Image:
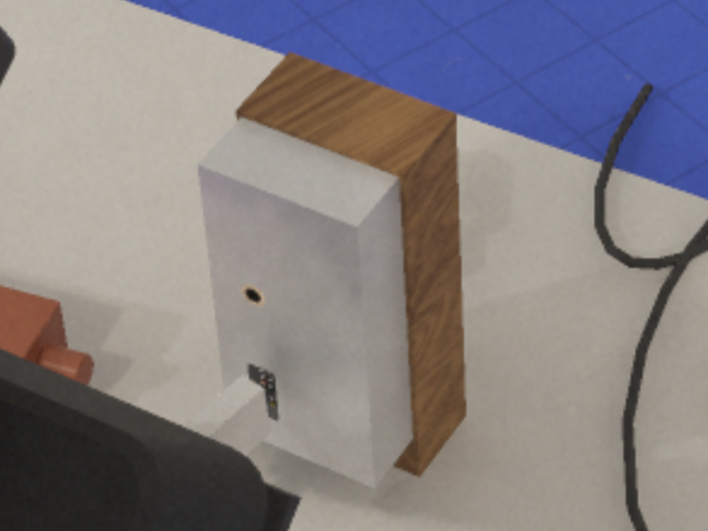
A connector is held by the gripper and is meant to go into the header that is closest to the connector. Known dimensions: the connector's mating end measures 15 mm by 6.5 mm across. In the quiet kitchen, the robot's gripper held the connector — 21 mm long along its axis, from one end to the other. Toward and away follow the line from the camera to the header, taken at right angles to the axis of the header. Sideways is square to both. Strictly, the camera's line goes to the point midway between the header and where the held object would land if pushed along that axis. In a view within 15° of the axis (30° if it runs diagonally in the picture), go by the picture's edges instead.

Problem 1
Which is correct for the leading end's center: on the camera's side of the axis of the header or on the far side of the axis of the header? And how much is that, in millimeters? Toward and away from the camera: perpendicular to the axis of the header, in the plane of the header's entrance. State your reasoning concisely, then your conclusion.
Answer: Leading end at (257, 403), header at (263, 392)
Gap along the axis ≈ 6.4 mm
Pushed straight in, it lands at (273, 384)
Its miss has a component of 13.0 px towards the camera
Scale that way ≈ 2.54 px/mm
Offset = 13.0 / 2.54 = 5.1 mm
Answer: 5.1 mm to the camera's side
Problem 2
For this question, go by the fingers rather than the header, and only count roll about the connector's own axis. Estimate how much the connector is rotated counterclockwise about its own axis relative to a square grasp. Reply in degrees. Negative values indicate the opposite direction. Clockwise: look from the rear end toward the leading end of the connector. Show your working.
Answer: Across its leading end, its midline runs from (246, 396) to (268, 410)
Square in the fingers, that would run from (246, 395) to (268, 412)
So it's rolled about 6° counterclockwise
Answer: 6
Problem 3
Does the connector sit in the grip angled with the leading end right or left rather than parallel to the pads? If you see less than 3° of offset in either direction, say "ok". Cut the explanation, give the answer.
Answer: Right
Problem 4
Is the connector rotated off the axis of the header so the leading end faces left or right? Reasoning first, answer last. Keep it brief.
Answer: Leading end at (257, 403)
10 mm back along its center line: (224, 432)
If it were straight, that would be at (231, 435)
The difference has a component of 6.8 px left
At about 4.77 px/mm, that's 6.8 / 4.77 = 1.4 mm
Its rear end leans asin(1.4 / 10) = 8° that way, so its leading end points right
Answer: Right
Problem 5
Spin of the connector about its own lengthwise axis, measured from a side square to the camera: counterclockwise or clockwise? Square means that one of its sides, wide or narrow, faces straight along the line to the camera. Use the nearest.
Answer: Counterclockwise
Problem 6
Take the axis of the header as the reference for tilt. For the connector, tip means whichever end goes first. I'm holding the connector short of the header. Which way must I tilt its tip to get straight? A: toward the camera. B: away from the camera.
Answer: B
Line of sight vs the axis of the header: 58°
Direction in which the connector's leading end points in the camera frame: [0.64, -0.56, 0.53]
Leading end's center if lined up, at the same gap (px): (247, 412)
